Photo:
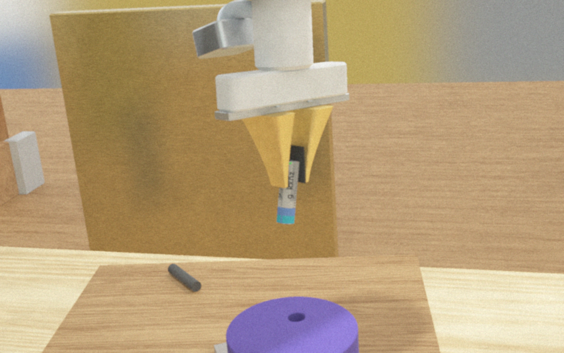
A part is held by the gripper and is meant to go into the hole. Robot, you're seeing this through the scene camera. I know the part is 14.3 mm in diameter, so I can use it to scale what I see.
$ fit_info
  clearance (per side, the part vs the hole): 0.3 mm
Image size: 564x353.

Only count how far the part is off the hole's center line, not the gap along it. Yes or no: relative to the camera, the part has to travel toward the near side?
No
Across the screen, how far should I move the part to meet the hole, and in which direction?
3 mm to the right
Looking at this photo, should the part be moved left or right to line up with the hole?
It should be moved right.
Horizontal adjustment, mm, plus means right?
3 mm
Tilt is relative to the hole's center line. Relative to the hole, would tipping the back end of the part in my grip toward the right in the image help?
No
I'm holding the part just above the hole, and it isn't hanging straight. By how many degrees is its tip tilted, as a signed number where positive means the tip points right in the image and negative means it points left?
-9°
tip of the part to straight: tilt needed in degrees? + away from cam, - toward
+16°
